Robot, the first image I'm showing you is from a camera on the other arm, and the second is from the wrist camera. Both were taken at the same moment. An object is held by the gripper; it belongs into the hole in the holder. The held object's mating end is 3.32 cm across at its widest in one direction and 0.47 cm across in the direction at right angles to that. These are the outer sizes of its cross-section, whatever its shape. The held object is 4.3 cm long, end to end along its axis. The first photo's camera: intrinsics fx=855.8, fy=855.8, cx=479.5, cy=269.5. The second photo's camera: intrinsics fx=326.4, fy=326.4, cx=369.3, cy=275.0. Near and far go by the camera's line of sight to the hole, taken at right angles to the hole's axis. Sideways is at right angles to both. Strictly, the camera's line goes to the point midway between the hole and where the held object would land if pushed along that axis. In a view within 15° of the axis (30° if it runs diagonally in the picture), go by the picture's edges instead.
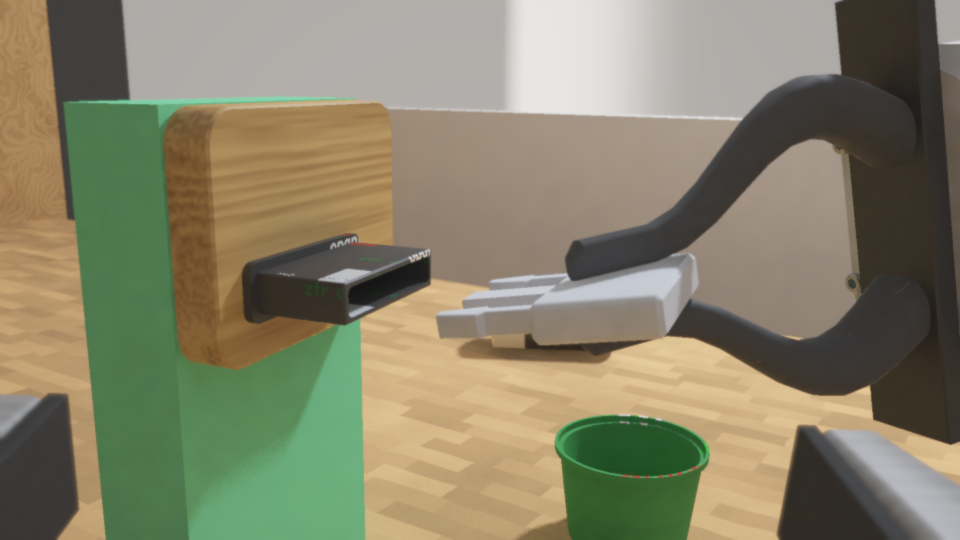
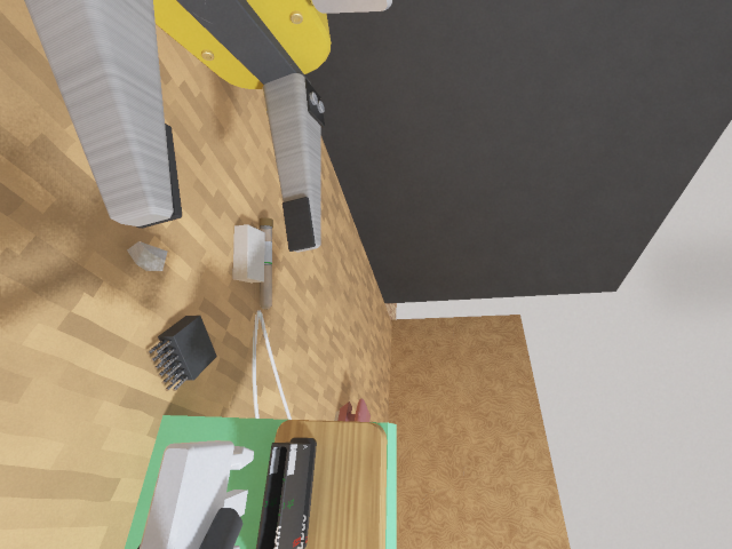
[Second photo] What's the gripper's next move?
Swing the object's tail end 4° toward the top of the picture and 9° to the far side, pivoting on its leading end. Move the object 2.2 mm toward the bottom of the picture and 1.9 mm to the near side. Then slide it straight in.
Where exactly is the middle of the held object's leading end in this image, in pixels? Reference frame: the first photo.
(468, 307)
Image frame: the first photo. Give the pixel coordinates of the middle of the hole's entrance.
(392, 284)
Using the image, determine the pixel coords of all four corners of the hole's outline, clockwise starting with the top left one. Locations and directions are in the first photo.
(347, 288), (429, 255), (429, 281), (348, 318)
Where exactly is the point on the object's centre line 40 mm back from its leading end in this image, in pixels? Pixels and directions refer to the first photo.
(668, 292)
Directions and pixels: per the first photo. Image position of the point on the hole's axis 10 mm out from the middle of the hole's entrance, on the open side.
(435, 289)
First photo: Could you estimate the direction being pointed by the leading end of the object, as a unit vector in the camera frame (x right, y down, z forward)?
[-0.91, 0.08, 0.40]
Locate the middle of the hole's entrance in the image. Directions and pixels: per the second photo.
(273, 498)
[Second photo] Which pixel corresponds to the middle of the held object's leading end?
(239, 501)
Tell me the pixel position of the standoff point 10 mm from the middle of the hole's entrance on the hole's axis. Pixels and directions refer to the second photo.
(259, 503)
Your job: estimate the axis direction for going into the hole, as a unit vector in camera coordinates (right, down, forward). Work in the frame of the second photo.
[0.24, 0.43, 0.87]
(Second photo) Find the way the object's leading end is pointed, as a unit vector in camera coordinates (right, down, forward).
[0.06, 0.42, 0.90]
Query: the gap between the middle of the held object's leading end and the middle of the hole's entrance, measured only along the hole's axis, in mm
18.3 mm
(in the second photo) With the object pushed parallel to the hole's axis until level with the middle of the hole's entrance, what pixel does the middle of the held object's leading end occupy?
(267, 493)
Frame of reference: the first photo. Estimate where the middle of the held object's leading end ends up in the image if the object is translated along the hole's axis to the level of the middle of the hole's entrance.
(389, 297)
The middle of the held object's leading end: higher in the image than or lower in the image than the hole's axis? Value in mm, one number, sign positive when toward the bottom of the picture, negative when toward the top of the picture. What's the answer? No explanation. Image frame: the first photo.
2.8
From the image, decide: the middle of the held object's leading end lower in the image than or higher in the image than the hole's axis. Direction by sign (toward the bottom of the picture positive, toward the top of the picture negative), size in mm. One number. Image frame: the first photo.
2.8
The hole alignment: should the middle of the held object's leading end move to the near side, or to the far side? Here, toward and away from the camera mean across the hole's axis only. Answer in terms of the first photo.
Far side
